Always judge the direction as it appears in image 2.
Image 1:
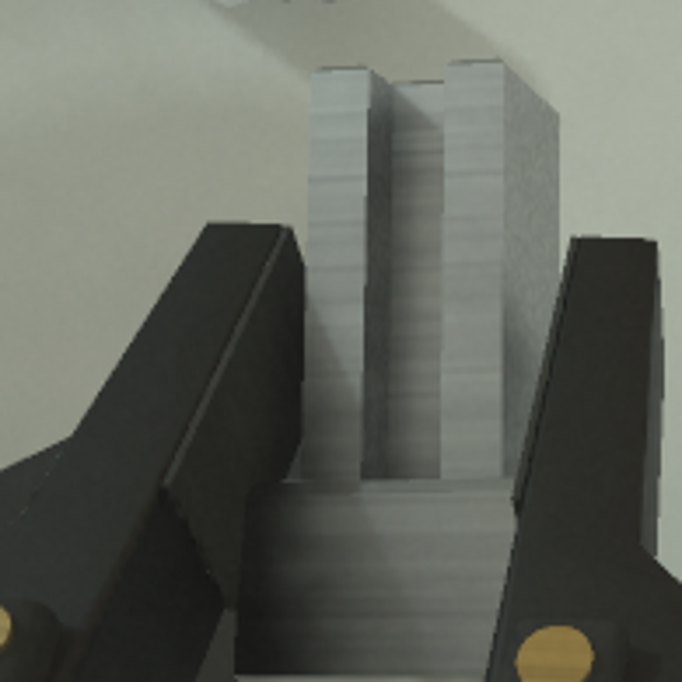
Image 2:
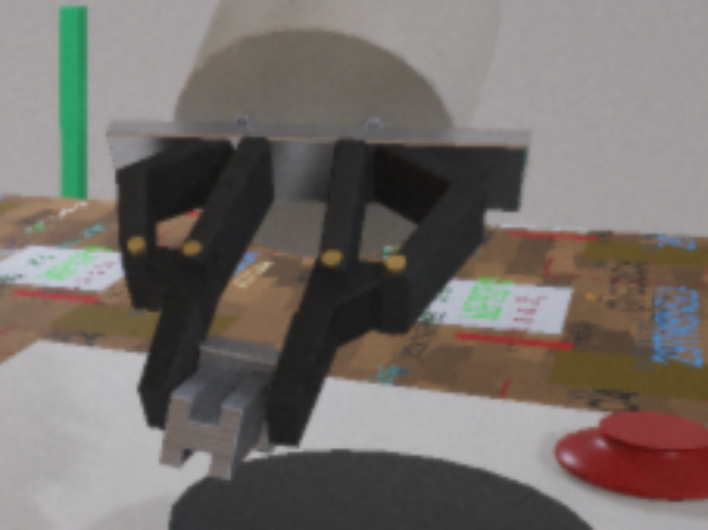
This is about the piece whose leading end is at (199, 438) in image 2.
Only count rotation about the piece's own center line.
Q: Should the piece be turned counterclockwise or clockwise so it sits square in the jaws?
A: Counterclockwise
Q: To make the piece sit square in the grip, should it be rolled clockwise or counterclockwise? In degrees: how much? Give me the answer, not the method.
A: 6° counterclockwise
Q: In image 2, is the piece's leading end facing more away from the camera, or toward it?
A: Toward
